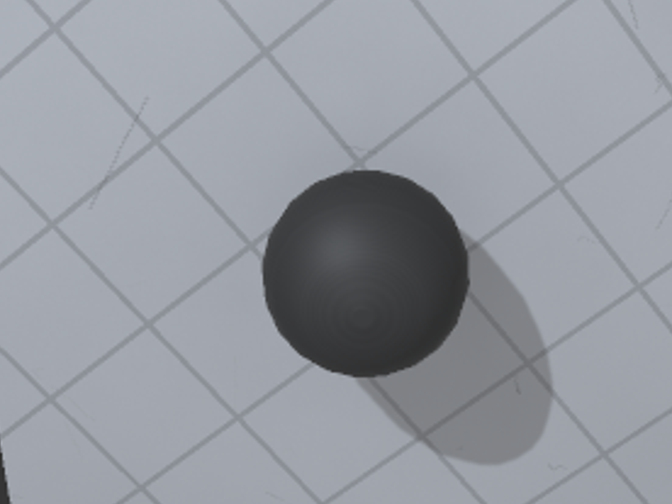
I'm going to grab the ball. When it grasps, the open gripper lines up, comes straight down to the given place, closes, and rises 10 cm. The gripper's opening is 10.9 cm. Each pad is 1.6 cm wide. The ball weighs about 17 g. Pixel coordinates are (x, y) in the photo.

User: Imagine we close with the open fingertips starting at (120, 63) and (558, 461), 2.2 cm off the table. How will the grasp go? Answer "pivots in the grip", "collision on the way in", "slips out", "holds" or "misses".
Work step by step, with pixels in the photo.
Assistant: Way in: clear.
The fingers overlap it by 1.5 cm from their tips.
Width at the pads: 3.6 cm
Once gripped, the pads press on it about 10° from head-on.
Weight: about 17 g
Center of mass: (366, 273), 0.1 cm horizontally from the middle of where it's gripped
The pads can hold that.
Answer: holds
